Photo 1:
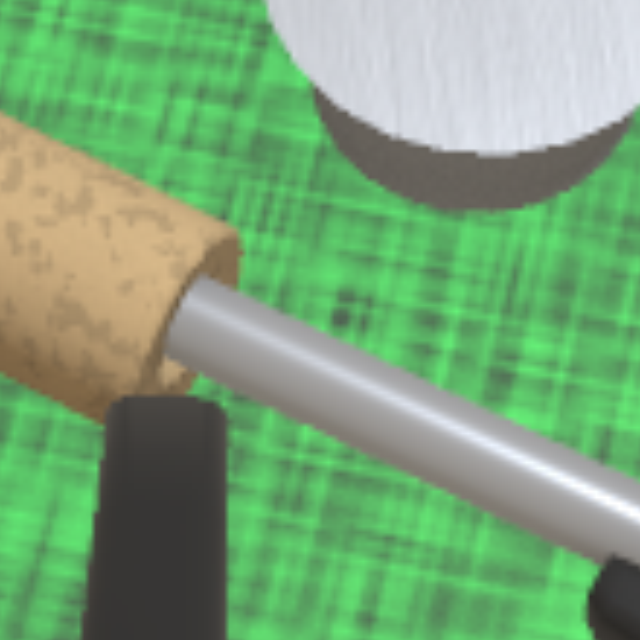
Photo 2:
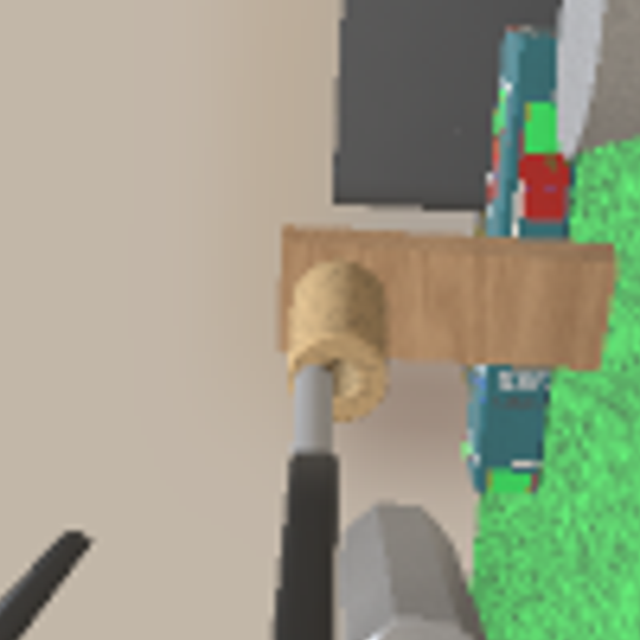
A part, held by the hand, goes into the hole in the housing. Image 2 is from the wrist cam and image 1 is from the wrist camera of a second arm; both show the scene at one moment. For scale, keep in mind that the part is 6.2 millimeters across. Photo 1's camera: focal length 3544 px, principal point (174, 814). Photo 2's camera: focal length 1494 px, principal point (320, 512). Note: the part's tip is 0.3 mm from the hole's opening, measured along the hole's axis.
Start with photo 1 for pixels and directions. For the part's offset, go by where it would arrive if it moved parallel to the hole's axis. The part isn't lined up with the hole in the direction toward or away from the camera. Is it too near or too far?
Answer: Too near

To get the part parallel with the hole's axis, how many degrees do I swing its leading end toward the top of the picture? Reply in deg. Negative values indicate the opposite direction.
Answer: +1

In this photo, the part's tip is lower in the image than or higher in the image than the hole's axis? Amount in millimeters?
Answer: Higher, 1.1 mm

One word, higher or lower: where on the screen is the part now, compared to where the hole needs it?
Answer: higher
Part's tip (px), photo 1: (185, 317)
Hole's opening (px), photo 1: (187, 336)
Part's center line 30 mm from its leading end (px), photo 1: (579, 504)
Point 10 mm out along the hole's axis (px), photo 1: (312, 399)
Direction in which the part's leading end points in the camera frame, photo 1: [-0.88, -0.44, 0.18]
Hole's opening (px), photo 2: (337, 380)
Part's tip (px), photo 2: (314, 382)
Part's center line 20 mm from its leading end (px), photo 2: (313, 445)
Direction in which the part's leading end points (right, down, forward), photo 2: [0.00, -0.54, 0.84]
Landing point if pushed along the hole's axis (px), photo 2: (314, 381)
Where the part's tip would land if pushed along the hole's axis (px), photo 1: (182, 315)

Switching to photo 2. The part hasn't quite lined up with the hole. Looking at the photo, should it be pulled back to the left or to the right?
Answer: It should be pulled back to the right.
